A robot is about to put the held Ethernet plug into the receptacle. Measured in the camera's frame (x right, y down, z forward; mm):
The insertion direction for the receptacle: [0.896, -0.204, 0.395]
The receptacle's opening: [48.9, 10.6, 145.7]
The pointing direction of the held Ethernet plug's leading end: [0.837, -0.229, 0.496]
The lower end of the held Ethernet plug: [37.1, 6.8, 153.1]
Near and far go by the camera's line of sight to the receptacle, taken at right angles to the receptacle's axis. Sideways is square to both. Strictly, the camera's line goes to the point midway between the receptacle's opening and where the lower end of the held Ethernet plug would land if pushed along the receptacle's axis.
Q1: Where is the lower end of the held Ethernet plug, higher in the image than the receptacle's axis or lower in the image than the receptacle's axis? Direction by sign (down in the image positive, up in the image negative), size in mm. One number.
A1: -8
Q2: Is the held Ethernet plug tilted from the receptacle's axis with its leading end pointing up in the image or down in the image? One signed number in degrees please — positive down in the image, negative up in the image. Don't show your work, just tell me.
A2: -3
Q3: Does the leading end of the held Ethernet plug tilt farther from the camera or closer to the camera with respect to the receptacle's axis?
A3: Farther
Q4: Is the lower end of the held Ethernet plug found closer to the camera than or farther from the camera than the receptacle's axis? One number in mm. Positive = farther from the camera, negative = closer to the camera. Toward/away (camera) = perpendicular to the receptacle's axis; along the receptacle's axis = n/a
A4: 10
